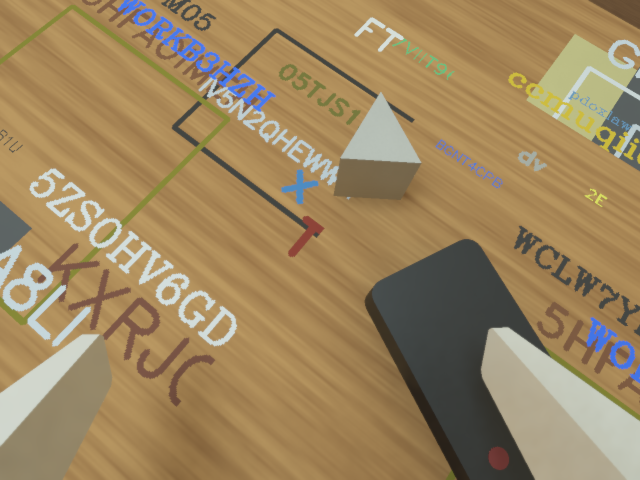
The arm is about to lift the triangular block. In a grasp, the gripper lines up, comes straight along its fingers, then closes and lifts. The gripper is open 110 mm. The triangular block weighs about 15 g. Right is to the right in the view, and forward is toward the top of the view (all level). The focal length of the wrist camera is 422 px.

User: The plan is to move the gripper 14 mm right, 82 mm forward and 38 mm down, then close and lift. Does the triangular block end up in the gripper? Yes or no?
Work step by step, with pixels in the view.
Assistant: Open fingertips: (209, 165) and (458, 165)
Their height above the table: 9 mm
Way in: clear.
The fingers overlap it by 28 mm from their tips.
Width at the pads: 27 mm
Once gripped, the pads press on it head-on.
Weight: about 15 g
Center of mass: (373, 158)
The pads can hold that.
Answer: Yes

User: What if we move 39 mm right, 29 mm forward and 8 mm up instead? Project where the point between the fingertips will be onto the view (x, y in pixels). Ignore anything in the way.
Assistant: (431, 250)

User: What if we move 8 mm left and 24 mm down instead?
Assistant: (278, 357)

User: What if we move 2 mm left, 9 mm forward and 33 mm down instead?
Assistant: (295, 332)

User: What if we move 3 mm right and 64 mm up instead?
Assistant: (320, 330)

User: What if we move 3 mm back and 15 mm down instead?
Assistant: (300, 364)

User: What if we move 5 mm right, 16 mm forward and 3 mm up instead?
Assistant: (317, 296)

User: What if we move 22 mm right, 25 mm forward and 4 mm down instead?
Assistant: (368, 275)
